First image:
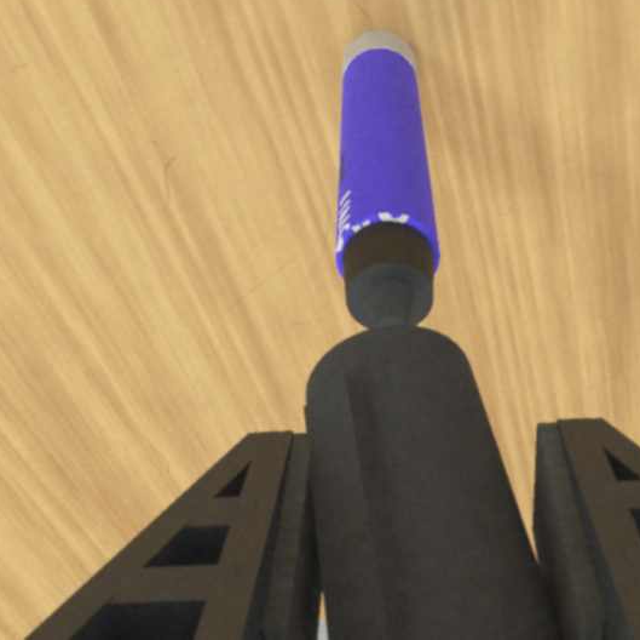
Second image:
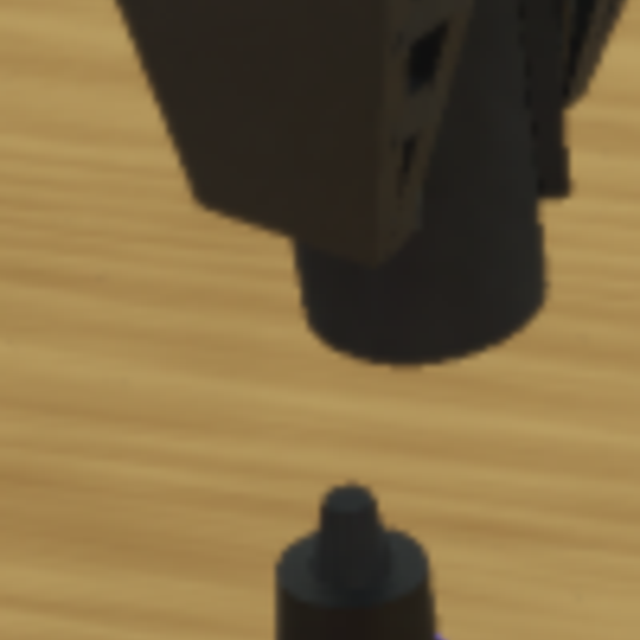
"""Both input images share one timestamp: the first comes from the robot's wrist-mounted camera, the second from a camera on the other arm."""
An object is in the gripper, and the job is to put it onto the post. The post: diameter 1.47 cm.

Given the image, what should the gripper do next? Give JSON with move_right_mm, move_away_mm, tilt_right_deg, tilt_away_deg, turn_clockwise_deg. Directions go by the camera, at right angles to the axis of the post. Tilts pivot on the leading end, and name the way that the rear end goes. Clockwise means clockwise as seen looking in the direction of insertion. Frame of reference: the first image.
{"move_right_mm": 0.6, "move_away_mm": 8.2, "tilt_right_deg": -7, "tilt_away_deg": -1, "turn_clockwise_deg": 0}

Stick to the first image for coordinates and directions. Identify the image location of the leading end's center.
(389, 387)

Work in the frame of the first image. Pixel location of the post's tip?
(391, 328)

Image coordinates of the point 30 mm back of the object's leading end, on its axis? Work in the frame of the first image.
(440, 620)

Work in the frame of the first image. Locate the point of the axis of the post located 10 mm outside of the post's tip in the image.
(393, 375)

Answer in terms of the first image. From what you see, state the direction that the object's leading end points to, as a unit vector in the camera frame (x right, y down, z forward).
[-0.17, -0.63, 0.76]

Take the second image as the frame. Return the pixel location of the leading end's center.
(426, 297)

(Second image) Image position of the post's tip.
(348, 498)

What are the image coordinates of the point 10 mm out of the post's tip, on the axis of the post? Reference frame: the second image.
(341, 395)

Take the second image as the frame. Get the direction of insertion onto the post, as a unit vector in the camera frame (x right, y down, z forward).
[0.04, 0.86, 0.51]

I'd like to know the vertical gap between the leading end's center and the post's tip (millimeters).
21 mm

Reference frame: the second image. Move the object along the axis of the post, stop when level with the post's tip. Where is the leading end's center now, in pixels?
(436, 517)

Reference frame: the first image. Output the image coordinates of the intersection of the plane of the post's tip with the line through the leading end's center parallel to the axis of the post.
(385, 282)
